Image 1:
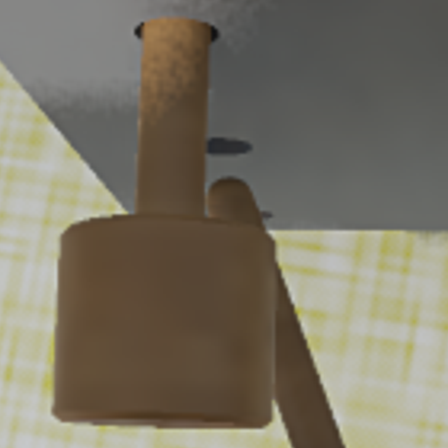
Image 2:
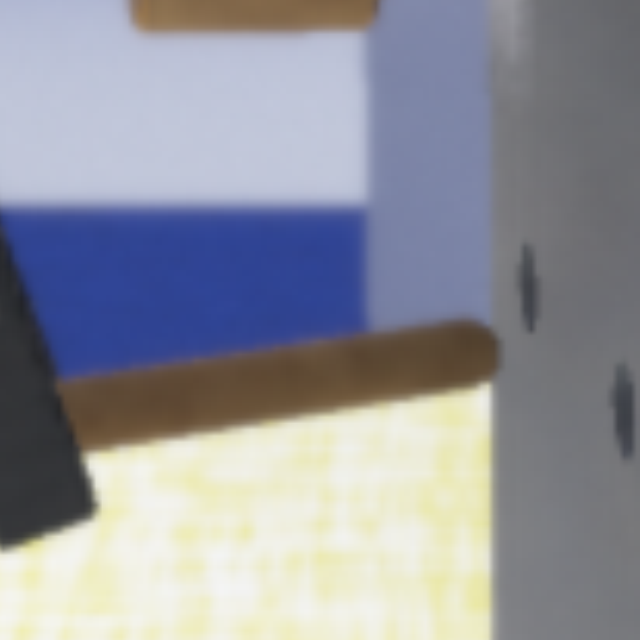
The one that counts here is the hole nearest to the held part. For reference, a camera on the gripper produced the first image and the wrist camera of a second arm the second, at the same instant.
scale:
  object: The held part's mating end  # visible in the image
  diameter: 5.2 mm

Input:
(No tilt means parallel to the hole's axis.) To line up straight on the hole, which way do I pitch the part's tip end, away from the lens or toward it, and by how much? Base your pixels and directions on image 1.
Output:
Toward the lens, 2°
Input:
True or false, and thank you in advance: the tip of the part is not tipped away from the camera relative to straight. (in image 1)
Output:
False
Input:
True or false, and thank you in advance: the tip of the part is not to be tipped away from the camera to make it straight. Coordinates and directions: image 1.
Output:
True
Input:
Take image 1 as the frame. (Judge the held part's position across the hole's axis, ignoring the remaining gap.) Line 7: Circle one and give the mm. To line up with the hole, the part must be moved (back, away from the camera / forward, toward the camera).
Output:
Forward, toward the camera, 4.5 mm
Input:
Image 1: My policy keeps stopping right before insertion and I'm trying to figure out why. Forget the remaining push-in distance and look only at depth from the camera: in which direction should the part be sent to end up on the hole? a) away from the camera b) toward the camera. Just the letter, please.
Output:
b
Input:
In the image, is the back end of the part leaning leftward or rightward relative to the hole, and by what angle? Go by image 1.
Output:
Rightward, 21°
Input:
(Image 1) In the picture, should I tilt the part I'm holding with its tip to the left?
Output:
No
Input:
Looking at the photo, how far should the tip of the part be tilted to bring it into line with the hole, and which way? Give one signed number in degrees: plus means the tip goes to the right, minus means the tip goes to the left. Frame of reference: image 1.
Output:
21°
